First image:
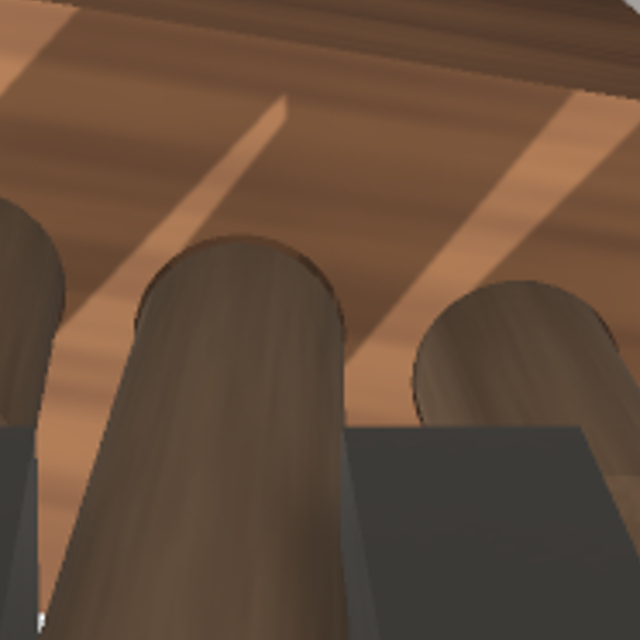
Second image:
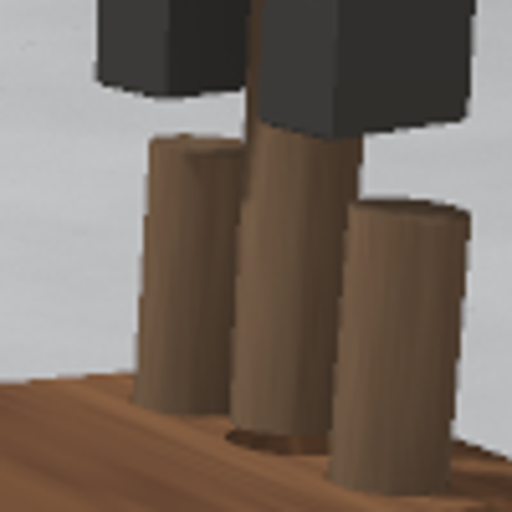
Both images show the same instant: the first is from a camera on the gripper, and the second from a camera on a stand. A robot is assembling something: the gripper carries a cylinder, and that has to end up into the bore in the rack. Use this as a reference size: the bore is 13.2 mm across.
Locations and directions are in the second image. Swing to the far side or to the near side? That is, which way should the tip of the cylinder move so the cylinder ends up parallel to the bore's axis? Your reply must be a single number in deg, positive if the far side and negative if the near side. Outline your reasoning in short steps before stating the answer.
If it were straight, the cylinder would be seen about 76° from end-on
It's seen about 81° from end-on
Its tail end leans 81 - 76 = 5° to the far side, so its tip points to the near side
Answer: 5
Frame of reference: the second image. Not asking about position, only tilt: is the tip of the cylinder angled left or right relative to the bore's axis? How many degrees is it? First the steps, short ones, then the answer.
Tip at x=288, y=425
30 mm back along its center line: x=303, y=146
If it were straight, that would be at x=309, y=150
The difference has a component of 6.4 px left
At about 9.53 px/mm, that's 6.4 / 9.53 = 0.7 mm
Its tail end leans asin(0.7 / 30) = 1° that way, so its tip points right
Answer: 1 deg right
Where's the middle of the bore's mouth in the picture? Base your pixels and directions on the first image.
x=239, y=336
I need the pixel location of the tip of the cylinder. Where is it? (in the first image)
x=240, y=343
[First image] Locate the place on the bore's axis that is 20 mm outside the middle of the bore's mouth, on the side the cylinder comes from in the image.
x=248, y=466
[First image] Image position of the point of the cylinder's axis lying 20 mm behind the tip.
x=223, y=460
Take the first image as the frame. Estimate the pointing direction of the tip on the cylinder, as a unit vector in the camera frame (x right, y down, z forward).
[0.07, -0.12, 0.99]
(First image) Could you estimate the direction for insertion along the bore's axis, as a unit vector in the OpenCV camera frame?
[0.00, -0.17, 0.99]
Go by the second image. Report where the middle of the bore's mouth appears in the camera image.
x=286, y=440
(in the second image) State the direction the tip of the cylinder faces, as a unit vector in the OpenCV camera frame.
[-0.07, 0.98, 0.18]
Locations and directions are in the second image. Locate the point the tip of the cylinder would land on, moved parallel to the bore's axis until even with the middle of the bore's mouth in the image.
x=287, y=440
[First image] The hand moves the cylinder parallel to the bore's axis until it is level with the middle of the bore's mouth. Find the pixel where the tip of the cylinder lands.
x=239, y=333
